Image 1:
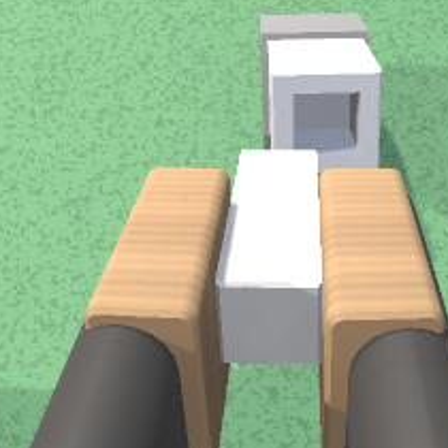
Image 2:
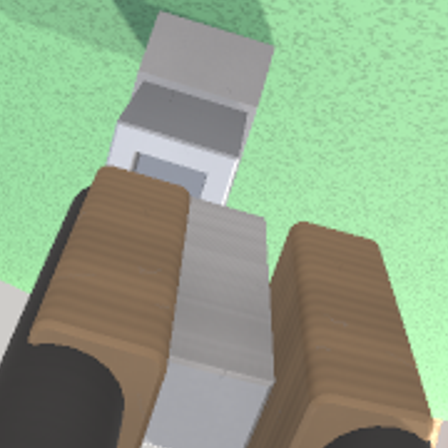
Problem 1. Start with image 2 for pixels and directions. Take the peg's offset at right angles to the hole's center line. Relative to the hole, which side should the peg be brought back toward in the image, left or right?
Left
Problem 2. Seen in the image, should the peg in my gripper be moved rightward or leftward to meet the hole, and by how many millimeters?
Leftward, 9 mm
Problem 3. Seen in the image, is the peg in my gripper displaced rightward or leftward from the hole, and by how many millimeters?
Rightward, 9 mm
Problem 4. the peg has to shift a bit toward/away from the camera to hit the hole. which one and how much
away, 3 mm
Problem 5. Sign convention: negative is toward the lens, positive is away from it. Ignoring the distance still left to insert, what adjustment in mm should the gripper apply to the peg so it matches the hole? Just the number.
3
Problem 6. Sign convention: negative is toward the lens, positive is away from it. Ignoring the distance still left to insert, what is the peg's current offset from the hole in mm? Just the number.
-3
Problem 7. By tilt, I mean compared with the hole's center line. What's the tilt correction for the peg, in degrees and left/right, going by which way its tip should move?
4° right
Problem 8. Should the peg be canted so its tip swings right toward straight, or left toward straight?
Right
